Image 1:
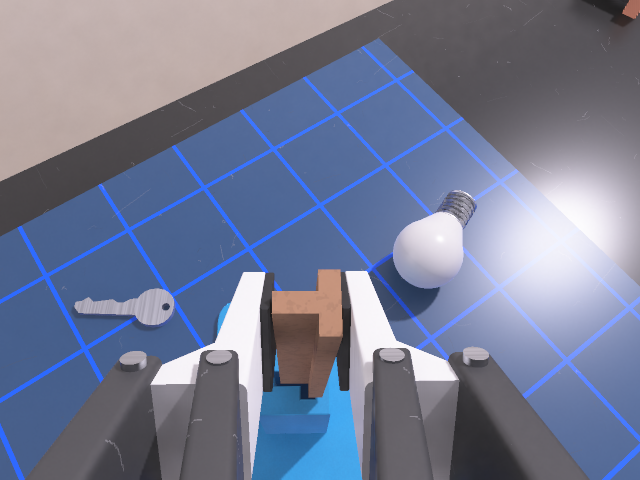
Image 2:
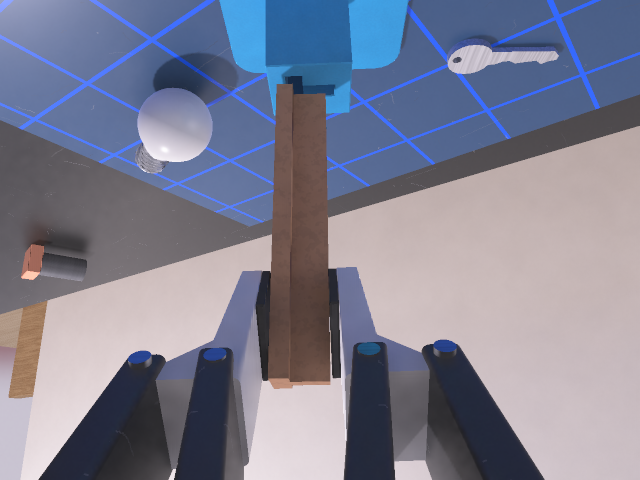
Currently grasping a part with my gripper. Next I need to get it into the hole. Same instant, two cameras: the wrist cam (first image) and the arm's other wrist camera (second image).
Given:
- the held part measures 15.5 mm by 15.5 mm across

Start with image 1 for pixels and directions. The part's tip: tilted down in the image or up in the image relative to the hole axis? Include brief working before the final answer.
Tip at (301, 376)
50 mm back along its center line: (303, 345)
If it were straight, that would be at (299, 336)
The difference has a component of 9.0 px down in the image
At about 3.32 px/mm, that's 9.0 / 3.32 = 2.7 mm
Its tail end leans asin(2.7 / 50) = 3° that way, so its tip points up in the image
So: up

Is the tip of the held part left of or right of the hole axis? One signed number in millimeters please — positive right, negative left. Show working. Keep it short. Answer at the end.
Tip at (301, 376), hole at (294, 378)
Gap along the axis ≈ 3.0 mm
Pushed straight in, it lands at (301, 378)
Its miss has a component of 7.4 px right
Scale that way ≈ 2.63 px/mm
Offset = 7.4 / 2.63 = 2.8 mm
So: +2.8

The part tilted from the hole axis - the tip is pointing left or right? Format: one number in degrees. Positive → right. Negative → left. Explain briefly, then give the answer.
Tip at (301, 376)
50 mm back along its center line: (303, 345)
If it were straight, that would be at (299, 336)
The difference has a component of 4.0 px right
At about 3.41 px/mm, that's 4.0 / 3.41 = 1.2 mm
Its tail end leans asin(1.2 / 50) = 1° that way, so its tip points left
So: -1
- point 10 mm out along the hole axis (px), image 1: (293, 371)
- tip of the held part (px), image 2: (302, 99)
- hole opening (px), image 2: (310, 91)
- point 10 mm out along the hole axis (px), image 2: (311, 117)
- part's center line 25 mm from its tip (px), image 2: (301, 163)
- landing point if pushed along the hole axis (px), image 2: (302, 91)

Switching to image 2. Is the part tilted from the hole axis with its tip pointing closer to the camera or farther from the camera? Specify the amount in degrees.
3 degrees farther

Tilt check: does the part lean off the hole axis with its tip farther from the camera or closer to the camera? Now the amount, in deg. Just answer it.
3 degrees farther
